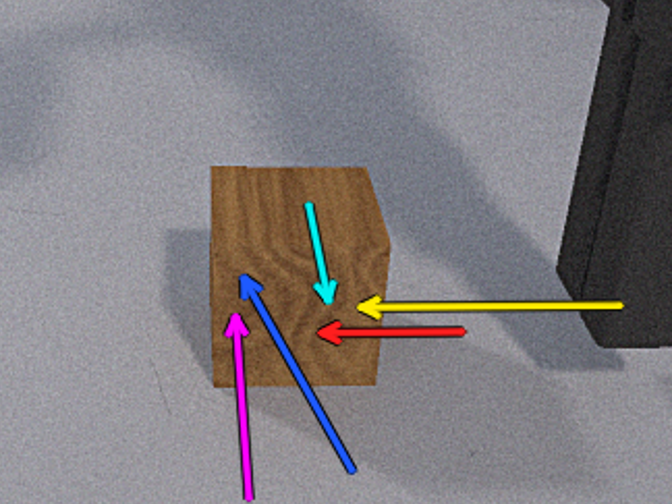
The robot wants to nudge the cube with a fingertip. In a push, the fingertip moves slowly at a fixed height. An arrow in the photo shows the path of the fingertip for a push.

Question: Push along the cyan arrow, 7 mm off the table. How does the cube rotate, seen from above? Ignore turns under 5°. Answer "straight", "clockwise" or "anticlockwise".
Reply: clockwise
